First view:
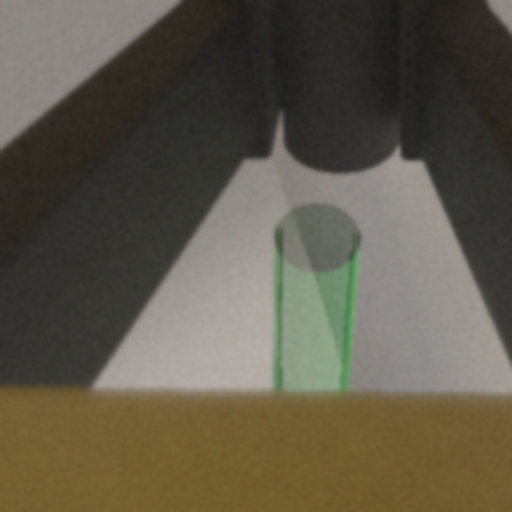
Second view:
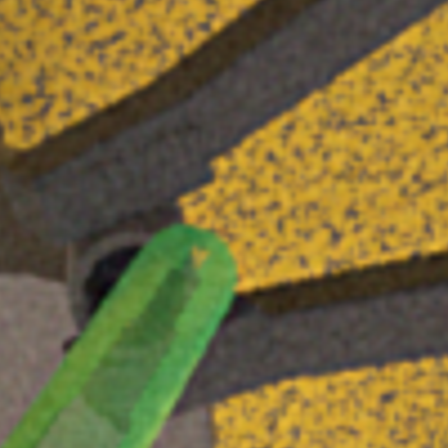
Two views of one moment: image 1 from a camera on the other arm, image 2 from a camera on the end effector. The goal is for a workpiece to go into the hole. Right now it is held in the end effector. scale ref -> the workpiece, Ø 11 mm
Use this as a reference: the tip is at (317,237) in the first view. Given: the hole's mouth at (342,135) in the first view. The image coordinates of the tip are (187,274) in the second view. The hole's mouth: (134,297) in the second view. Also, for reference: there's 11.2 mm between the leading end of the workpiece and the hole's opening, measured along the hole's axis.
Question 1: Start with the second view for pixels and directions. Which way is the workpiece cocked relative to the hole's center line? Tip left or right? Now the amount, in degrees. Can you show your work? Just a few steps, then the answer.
Tip at (187,274)
50 mm back along its center line: (110,395)
If it were straight, that would be at (212,399)
The difference has a component of 101.8 px left
At about 10.79 px/mm, that's 101.8 / 10.79 = 9.4 mm
Its back end leans asin(9.4 / 50) = 11° that way, so its tip points right
So: 11 deg right
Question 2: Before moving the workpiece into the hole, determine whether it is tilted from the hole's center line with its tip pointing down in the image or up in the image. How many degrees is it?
0 deg
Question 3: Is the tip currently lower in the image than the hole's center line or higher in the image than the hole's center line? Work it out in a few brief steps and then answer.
Tip at (187,274), hole at (134,297)
Gap along the axis ≈ 11.2 mm
Pushed straight in, it lands at (182,251)
Its miss has a component of 45.3 px up in the image
Scale that way ≈ 8.83 px/mm
Offset = 45.3 / 8.83 = 5.1 mm
So: Higher
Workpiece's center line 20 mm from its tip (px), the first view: (313,325)
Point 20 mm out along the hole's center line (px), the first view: (344,251)
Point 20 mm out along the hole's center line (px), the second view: (140,341)
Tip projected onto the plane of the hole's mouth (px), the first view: (315,170)
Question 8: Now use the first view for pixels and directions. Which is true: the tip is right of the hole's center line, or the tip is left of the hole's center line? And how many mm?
3.5 mm left
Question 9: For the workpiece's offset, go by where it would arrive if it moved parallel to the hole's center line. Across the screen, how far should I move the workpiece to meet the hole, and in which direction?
3.5 mm to the right
